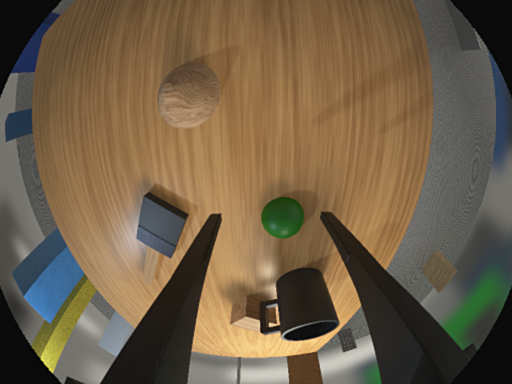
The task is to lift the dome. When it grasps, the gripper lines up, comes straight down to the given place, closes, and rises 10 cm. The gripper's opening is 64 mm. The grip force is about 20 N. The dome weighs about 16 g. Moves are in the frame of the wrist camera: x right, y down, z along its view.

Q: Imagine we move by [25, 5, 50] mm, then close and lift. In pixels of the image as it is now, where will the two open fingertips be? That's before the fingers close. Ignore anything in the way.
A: [259, 214] and [324, 212]

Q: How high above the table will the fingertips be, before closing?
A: 17 mm

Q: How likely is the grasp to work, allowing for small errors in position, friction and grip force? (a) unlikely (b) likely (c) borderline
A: a
